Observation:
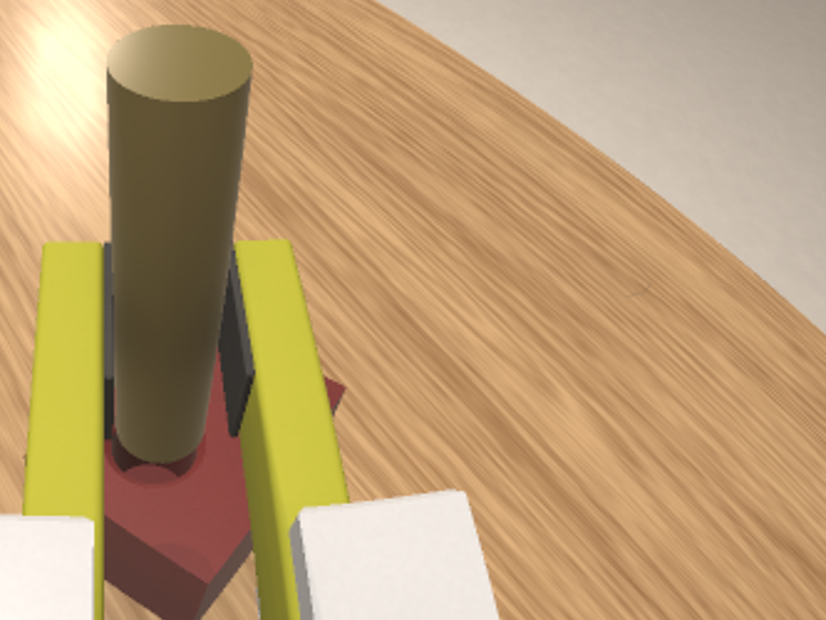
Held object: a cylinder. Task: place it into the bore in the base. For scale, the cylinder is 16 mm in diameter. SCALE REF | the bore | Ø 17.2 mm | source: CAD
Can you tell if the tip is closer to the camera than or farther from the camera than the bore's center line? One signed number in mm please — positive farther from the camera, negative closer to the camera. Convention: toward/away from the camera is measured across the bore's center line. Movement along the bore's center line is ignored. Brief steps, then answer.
Tip at [160, 424], bore at [154, 442]
Gap along the axis ≈ 13.9 mm
Pushed straight in, it lands at [156, 459]
Its miss has a component of 16.9 px closer to the camera
Scale that way ≈ 4.37 px/mm
Offset = 16.9 / 4.37 = 3.9 mm
Final answer: -3.9
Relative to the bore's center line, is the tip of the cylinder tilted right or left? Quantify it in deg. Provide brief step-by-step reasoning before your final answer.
Tip at [160, 424]
50 mm back along its center line: [172, 228]
If it were straight, that would be at [181, 228]
The difference has a component of 9.3 px left
At about 7.69 px/mm, that's 9.3 / 7.69 = 1.2 mm
Its top leans asin(1.2 / 50) = 1° that way, so its tip points right
Final answer: Right, 1 degree
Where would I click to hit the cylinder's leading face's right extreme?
[204, 428]
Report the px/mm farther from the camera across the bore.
4.3
